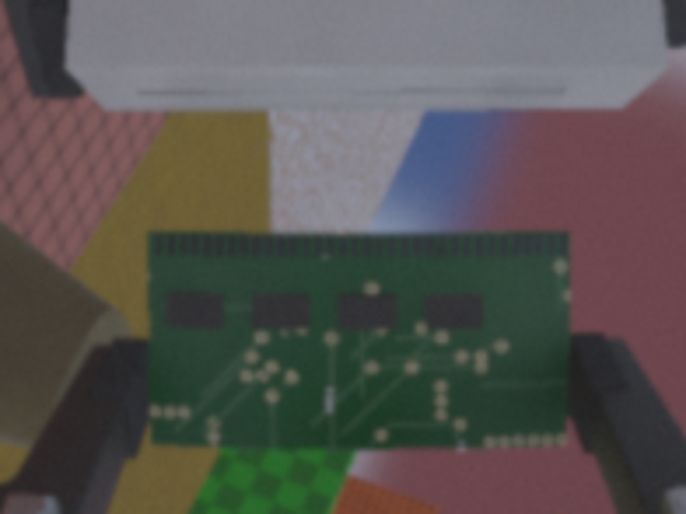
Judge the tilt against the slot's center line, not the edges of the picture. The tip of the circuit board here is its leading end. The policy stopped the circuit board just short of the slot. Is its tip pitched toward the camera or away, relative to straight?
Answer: Its tip is pitched toward the camera.

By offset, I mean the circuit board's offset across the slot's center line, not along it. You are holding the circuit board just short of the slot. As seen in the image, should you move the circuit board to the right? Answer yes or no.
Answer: No

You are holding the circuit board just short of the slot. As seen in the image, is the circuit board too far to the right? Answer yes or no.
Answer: Yes

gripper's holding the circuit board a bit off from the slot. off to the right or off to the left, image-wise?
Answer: to the right
